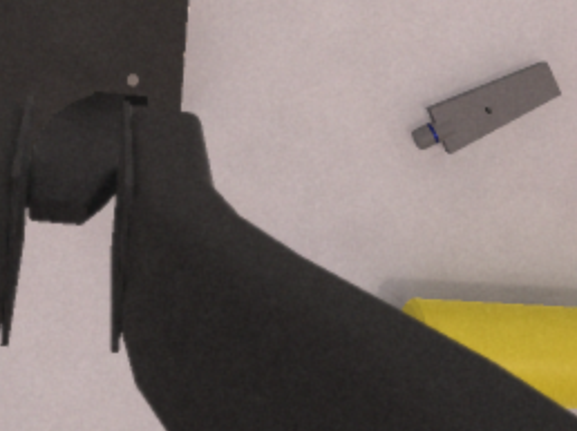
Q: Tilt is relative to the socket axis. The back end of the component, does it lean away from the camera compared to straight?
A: No

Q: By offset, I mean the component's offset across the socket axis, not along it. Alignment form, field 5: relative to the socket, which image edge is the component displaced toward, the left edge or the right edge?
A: Left edge

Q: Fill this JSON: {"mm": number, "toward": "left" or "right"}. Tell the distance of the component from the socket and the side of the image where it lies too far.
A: {"mm": 3.5, "toward": "left"}

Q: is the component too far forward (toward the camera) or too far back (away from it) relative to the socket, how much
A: too far forward, 2.7 mm

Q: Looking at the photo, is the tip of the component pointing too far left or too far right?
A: It's pointing too far right.

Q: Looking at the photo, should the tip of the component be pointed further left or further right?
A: It should be pointed further left.

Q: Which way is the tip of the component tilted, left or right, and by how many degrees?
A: Right, 4 degrees
